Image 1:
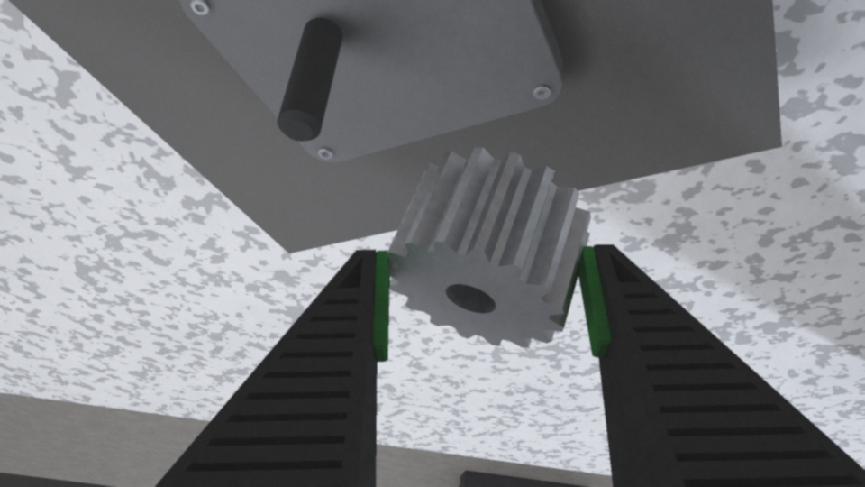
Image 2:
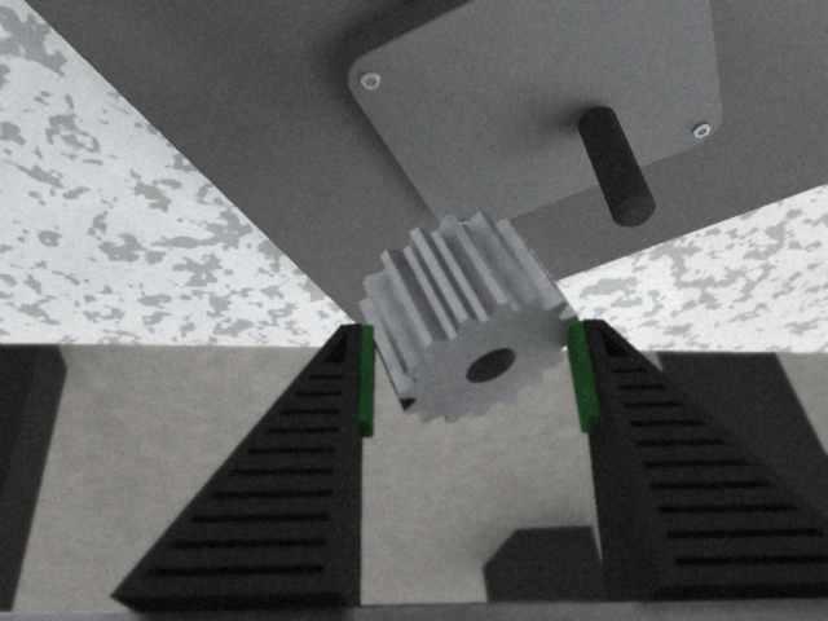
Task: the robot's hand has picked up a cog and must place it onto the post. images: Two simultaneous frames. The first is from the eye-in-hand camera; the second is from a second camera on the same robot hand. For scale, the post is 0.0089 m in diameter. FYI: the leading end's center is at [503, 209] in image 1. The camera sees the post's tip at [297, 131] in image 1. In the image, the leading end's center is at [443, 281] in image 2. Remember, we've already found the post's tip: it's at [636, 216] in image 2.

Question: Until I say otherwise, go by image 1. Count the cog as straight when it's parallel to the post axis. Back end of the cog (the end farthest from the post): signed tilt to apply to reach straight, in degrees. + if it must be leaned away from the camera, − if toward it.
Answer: -4.1°

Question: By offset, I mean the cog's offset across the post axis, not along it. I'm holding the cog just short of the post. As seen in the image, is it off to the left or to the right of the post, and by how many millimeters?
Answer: To the right, 42 mm

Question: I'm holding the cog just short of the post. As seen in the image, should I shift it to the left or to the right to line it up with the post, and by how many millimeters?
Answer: To the left, 42 mm

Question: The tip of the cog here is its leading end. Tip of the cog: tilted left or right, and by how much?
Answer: Right by 15.0°

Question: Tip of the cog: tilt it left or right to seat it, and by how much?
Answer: Left by 15.0°

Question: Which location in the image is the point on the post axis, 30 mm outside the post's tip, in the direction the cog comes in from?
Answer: [264, 255]

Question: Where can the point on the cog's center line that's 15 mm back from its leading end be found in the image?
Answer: [479, 273]

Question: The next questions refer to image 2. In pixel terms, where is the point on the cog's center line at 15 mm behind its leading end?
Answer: [477, 341]

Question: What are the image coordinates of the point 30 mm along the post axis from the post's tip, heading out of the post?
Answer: [686, 336]

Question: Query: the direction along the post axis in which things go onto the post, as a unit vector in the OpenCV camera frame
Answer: [-0.11, -0.80, 0.59]

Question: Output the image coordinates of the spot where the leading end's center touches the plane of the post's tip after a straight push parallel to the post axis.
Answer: [434, 224]

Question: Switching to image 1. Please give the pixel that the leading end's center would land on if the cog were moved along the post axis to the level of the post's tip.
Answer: [504, 152]

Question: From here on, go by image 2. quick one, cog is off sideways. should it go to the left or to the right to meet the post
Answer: to the right

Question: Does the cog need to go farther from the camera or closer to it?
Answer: Farther from the camera, by 16 mm.

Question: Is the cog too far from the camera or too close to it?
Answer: Too close to the camera, by 16 mm.
